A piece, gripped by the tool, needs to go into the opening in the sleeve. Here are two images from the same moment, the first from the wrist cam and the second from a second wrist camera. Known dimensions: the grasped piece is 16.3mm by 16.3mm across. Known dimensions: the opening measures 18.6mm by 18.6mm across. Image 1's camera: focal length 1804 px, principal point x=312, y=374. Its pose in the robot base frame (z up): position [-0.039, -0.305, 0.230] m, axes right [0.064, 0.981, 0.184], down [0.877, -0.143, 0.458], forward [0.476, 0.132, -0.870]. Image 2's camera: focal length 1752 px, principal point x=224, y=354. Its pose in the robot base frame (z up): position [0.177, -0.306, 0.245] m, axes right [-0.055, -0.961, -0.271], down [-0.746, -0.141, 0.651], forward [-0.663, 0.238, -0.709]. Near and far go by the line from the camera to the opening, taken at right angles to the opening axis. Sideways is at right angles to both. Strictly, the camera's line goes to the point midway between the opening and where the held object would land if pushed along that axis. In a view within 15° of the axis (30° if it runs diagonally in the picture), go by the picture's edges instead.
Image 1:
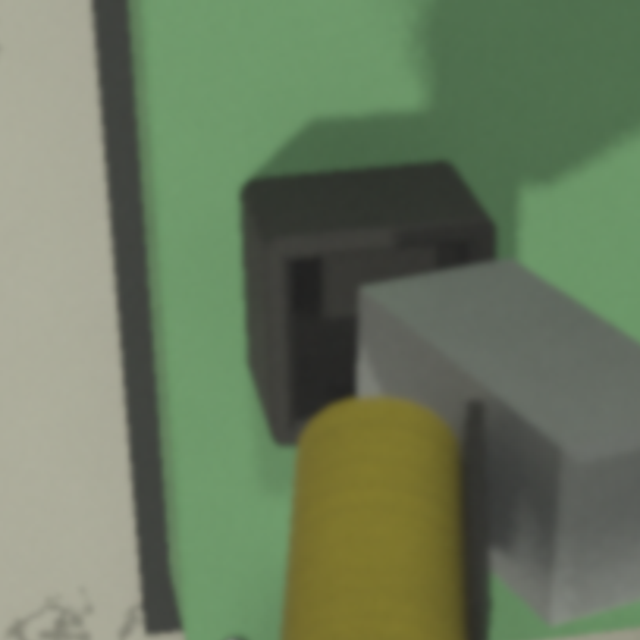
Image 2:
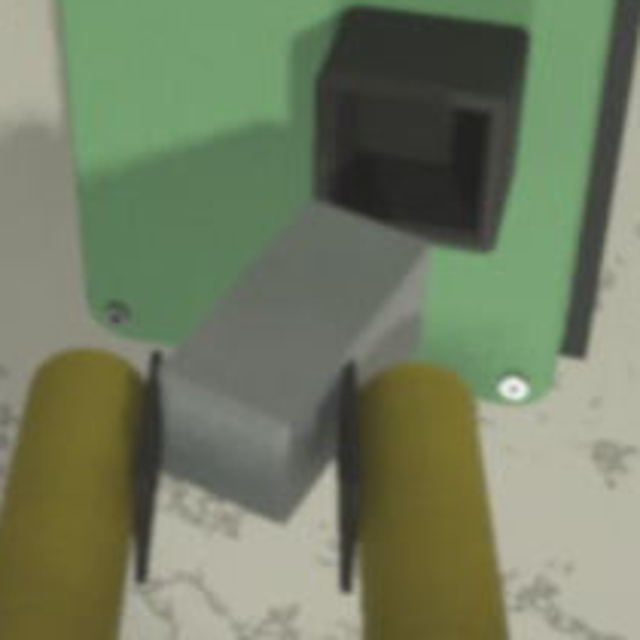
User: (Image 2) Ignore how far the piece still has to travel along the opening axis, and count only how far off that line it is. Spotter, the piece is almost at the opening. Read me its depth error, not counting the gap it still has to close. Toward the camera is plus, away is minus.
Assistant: -6 mm
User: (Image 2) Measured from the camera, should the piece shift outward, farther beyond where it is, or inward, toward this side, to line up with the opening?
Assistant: Inward
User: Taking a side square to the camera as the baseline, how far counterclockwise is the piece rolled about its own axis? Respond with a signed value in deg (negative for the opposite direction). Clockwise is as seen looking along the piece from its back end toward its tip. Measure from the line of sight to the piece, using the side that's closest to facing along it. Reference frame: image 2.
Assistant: 25
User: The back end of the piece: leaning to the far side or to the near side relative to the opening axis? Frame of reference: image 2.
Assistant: far side
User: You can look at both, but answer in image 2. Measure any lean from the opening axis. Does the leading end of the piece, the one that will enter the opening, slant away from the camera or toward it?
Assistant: toward
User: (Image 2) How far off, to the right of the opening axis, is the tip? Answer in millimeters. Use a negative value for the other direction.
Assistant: 0
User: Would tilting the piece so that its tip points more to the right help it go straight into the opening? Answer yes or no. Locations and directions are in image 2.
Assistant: no
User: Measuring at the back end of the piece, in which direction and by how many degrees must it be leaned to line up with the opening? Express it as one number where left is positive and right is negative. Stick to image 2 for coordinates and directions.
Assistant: -14°
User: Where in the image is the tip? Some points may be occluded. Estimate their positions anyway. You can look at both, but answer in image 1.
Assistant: x=429, y=346
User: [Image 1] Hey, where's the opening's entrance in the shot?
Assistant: x=383, y=336
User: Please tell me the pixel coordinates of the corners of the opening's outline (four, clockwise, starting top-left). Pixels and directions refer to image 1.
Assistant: x=292, y=263, x=471, y=245, x=468, y=405, x=297, y=424
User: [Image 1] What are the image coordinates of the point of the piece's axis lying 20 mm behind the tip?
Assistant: x=540, y=435
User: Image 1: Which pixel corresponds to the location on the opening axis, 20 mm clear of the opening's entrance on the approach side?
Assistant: x=429, y=429
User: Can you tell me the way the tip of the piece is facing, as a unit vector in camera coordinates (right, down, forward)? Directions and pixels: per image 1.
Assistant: [-0.43, -0.40, 0.81]
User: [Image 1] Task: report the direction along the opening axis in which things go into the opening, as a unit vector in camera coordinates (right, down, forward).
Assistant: [-0.18, -0.46, 0.87]
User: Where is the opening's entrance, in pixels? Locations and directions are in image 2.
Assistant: x=406, y=167
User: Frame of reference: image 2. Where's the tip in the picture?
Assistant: x=370, y=266
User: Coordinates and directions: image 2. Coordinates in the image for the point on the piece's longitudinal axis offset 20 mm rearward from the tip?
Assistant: x=290, y=364
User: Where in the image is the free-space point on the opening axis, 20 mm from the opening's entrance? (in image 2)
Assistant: x=372, y=265
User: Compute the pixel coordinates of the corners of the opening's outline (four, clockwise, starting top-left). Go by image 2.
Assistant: x=336, y=94, x=486, y=116, x=474, y=237, x=332, y=214
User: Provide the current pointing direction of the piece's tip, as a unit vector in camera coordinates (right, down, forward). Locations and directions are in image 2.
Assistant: [0.51, -0.60, 0.62]
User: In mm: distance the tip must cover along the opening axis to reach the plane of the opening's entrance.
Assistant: 14 mm
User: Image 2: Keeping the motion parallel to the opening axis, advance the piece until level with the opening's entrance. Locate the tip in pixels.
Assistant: x=393, y=200
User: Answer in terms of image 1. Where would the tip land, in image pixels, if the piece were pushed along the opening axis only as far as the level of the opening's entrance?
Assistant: x=396, y=287
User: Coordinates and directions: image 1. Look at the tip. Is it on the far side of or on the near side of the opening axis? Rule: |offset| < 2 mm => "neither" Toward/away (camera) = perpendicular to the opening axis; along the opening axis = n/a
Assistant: near side
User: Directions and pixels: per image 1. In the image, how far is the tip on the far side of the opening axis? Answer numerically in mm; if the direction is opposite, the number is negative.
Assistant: -4
